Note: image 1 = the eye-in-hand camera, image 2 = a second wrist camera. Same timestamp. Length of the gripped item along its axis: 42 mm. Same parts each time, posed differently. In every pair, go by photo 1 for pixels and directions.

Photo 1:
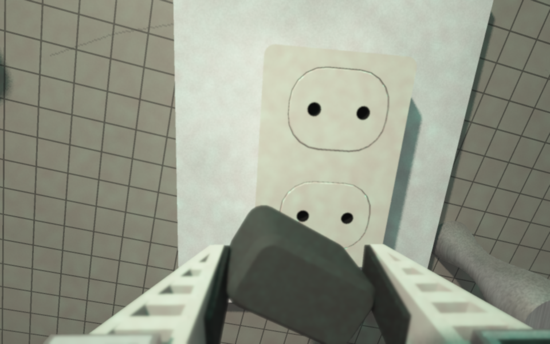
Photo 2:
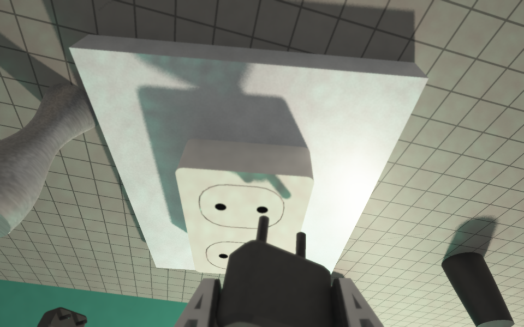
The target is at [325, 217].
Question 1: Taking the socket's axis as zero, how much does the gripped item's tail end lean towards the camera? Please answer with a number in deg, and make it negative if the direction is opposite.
2.6

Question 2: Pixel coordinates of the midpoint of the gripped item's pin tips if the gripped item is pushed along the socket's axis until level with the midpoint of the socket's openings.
[280, 220]

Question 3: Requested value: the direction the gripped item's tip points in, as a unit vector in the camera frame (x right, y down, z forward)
[-0.14, -0.20, 0.97]

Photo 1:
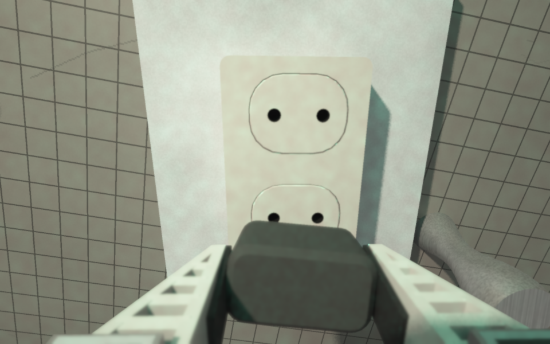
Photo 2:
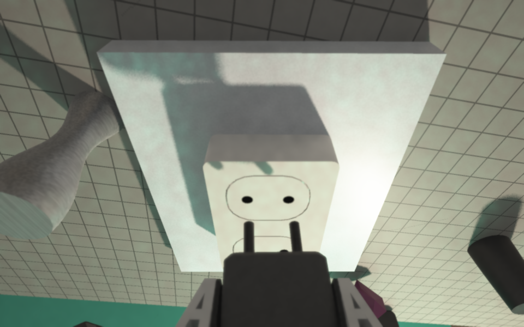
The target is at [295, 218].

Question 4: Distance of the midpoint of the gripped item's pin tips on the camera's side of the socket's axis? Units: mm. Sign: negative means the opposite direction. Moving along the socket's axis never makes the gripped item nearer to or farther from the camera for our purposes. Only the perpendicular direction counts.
-1.3

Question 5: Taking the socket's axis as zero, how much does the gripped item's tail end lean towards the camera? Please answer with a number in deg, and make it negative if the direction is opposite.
12.1

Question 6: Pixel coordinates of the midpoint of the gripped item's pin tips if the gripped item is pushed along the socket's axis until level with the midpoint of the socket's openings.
[292, 221]

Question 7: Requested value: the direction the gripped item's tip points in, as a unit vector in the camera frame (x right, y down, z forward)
[0.02, -0.10, 0.99]
